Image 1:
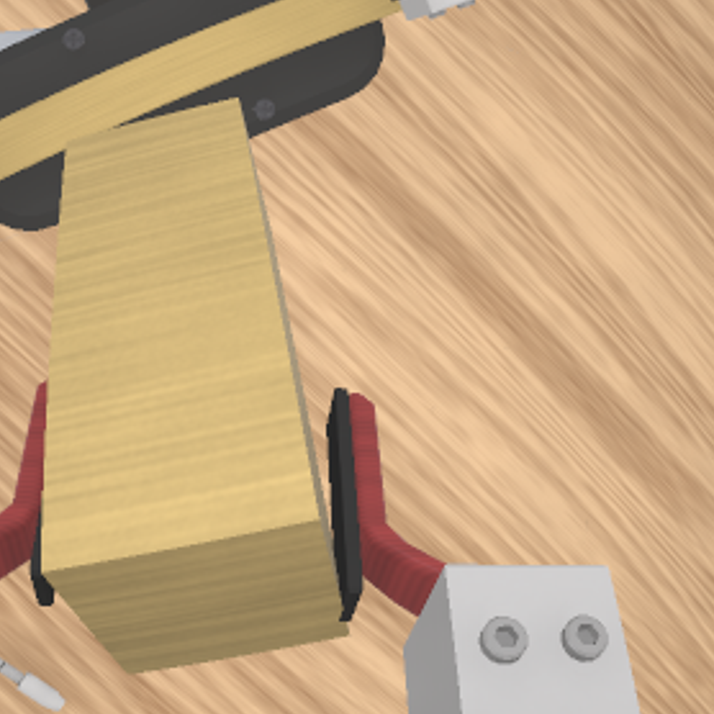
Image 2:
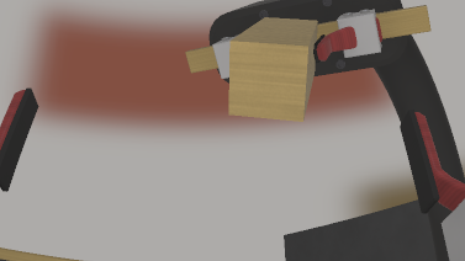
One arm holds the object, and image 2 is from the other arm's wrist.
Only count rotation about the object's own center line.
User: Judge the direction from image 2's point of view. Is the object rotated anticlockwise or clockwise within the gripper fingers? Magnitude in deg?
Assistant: 16 degrees clockwise

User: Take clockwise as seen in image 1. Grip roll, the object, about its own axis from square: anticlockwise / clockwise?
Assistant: anticlockwise

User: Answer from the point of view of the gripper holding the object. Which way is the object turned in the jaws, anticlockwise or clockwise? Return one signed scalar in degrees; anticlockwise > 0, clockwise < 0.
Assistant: 16

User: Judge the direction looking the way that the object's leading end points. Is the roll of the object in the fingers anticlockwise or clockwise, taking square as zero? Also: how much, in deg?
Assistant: 16 degrees anticlockwise
